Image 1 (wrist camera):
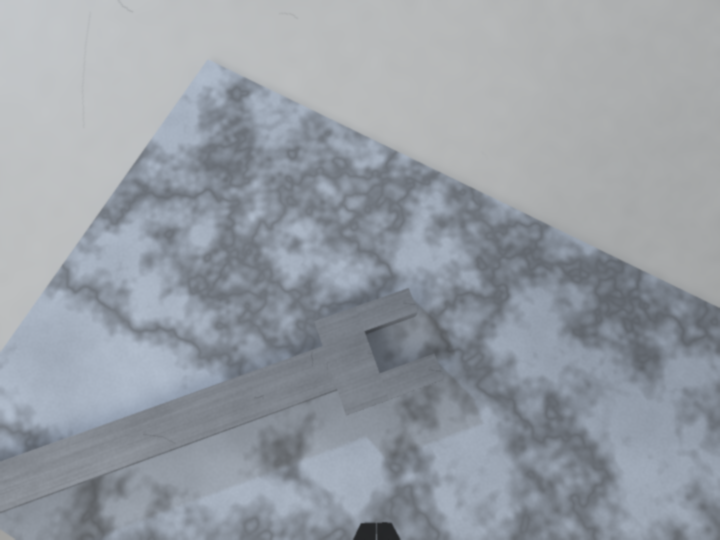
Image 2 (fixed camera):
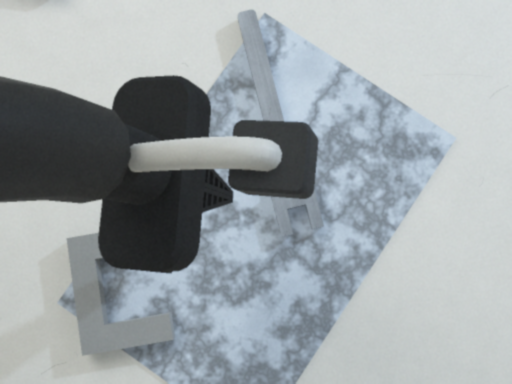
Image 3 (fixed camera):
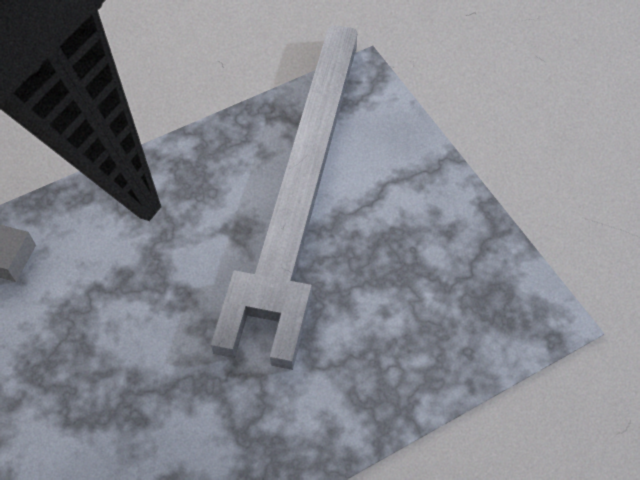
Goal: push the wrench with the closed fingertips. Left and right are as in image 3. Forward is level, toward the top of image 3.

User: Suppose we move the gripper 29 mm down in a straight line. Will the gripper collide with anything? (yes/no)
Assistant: no
